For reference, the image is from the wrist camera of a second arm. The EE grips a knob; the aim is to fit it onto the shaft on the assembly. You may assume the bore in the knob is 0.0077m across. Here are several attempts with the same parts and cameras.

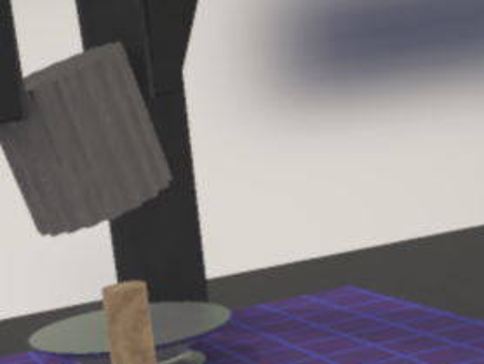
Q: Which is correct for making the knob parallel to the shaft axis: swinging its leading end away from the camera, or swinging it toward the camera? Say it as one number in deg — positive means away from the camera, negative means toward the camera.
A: -8
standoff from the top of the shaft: 14 mm

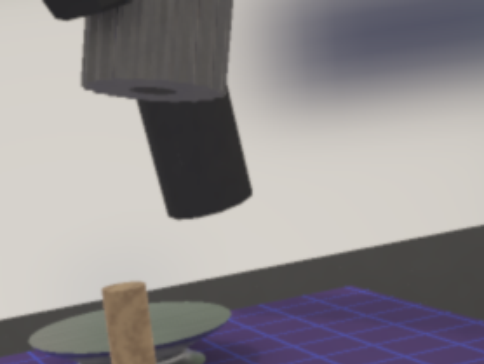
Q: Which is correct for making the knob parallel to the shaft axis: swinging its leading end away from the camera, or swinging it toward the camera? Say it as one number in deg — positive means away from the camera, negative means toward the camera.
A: 9
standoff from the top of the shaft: 30 mm
